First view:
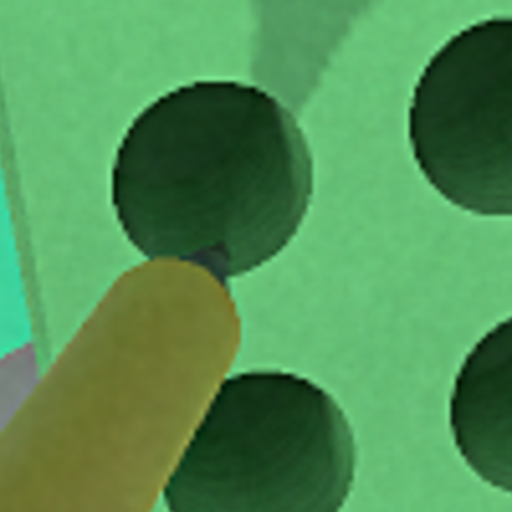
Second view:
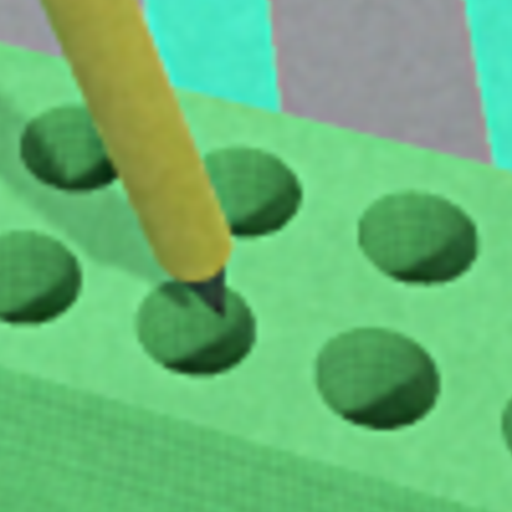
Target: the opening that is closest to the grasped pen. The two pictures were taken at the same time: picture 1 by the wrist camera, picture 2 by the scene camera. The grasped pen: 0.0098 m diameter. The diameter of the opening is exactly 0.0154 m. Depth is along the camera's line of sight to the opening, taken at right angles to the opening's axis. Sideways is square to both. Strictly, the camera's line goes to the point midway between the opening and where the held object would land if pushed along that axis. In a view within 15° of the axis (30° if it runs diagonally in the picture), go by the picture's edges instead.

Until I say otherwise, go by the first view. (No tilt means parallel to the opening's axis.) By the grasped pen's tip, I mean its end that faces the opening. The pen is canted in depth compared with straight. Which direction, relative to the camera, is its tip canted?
Away from the camera
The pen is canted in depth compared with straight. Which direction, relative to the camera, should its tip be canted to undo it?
Toward the camera
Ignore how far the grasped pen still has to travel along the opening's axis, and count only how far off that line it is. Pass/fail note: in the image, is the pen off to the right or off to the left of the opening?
Off to the left
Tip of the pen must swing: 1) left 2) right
1
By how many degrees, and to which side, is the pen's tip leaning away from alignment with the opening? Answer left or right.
15 degrees, right
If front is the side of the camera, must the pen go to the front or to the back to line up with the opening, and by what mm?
To the front, 3.2 mm.
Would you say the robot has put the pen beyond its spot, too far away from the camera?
Yes
